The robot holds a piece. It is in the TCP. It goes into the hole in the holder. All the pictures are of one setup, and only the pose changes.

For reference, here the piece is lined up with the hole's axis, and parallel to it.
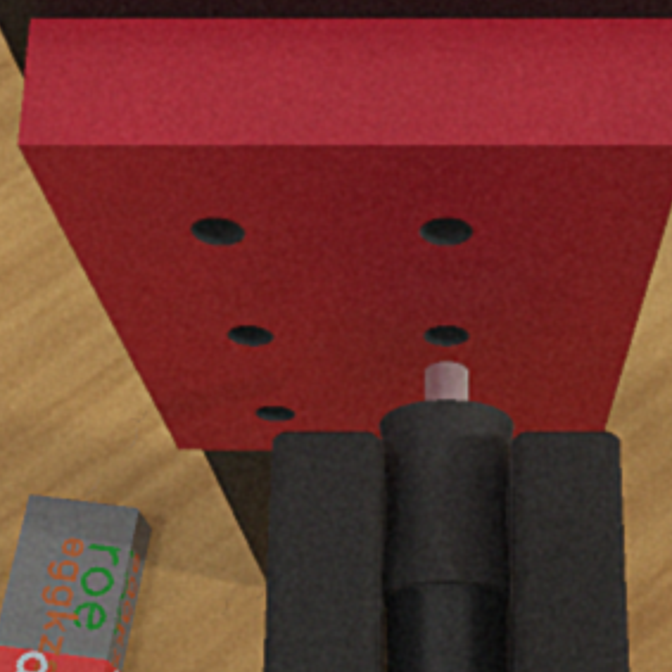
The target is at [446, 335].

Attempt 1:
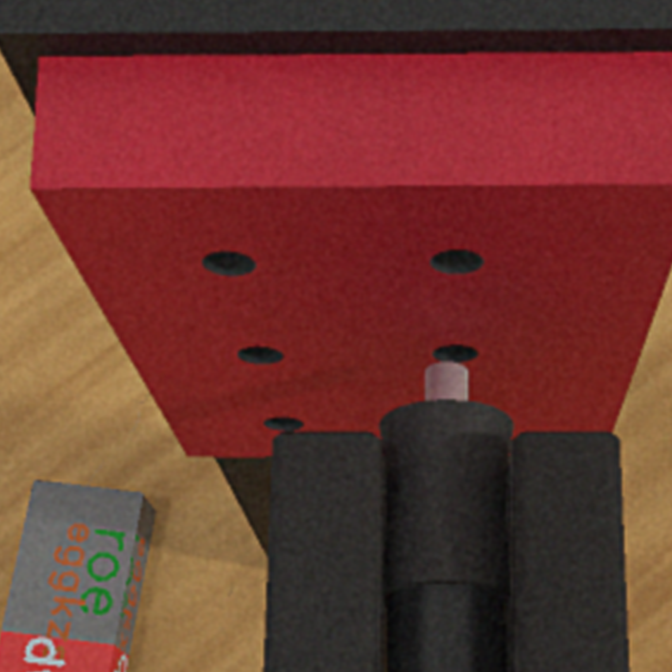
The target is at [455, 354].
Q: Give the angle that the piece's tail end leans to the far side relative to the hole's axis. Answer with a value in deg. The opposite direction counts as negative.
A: -2
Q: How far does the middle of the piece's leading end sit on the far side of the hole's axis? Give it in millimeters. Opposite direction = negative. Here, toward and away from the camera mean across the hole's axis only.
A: -1.0
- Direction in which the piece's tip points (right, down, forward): [0.00, -0.96, 0.29]

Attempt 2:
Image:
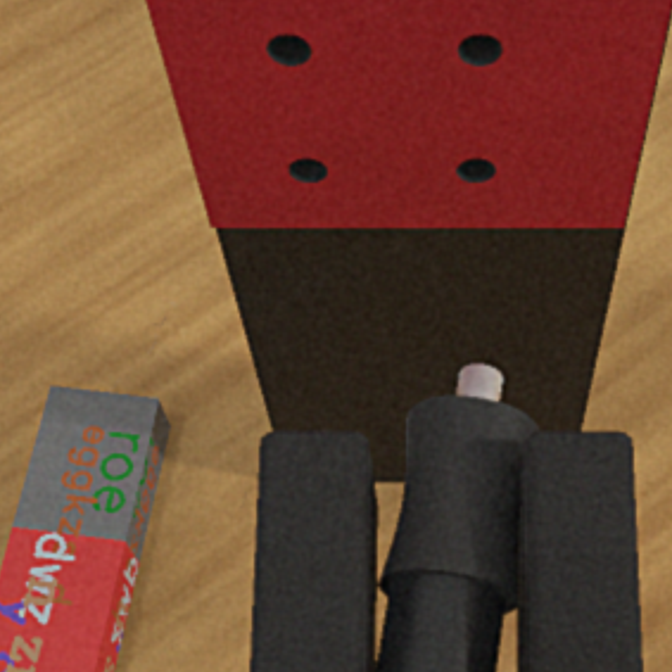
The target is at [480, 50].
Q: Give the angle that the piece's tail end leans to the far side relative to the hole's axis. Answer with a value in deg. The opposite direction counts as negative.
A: 0
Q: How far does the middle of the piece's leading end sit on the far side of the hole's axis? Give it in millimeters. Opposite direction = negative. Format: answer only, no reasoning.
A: 7.5
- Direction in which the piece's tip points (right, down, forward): [0.14, -0.93, 0.35]

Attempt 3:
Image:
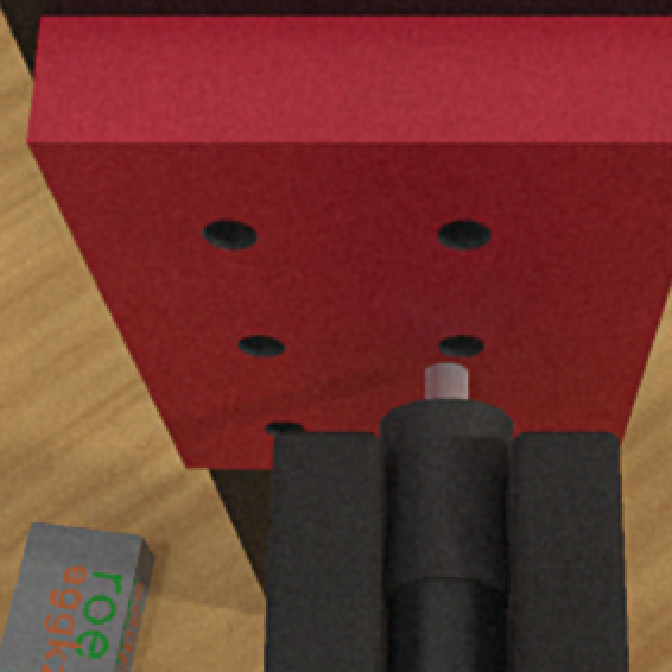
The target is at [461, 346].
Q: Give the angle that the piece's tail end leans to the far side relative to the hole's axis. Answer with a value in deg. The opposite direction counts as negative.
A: 0
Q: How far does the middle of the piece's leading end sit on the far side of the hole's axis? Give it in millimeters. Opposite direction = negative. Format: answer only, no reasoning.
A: 2.3
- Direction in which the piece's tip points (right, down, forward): [0.00, -0.95, 0.32]
